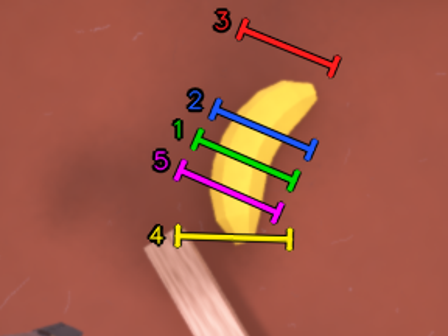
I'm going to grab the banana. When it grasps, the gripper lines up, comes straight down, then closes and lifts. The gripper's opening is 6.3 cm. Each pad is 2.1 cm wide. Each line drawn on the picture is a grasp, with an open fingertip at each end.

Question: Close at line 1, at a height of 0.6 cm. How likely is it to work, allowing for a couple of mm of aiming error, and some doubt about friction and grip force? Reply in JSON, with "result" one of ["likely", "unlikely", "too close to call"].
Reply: {"result": "likely"}
